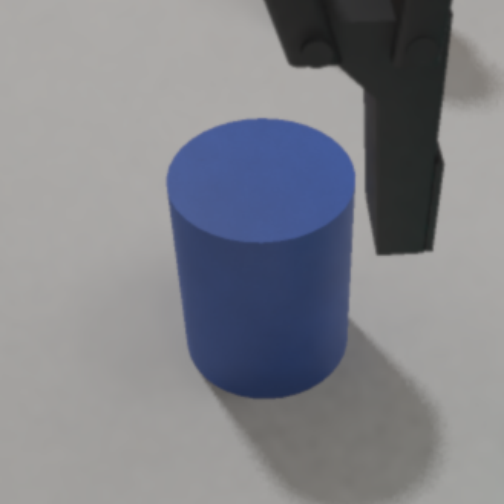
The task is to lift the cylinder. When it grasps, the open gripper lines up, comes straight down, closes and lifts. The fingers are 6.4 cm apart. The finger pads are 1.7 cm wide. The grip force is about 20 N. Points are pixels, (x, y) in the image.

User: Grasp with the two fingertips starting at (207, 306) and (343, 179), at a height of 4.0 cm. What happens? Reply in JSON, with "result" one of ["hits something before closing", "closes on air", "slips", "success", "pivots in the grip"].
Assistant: {"result": "success"}
